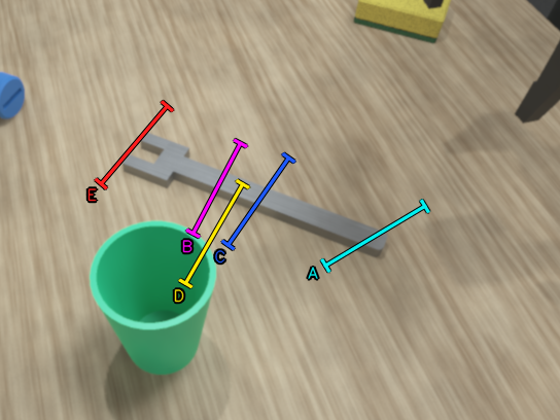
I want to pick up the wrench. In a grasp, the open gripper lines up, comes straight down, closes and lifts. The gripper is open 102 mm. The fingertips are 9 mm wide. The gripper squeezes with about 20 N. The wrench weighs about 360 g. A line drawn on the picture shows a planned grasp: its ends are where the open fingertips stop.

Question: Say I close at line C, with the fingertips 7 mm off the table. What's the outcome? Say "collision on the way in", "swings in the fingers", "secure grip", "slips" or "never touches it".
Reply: secure grip
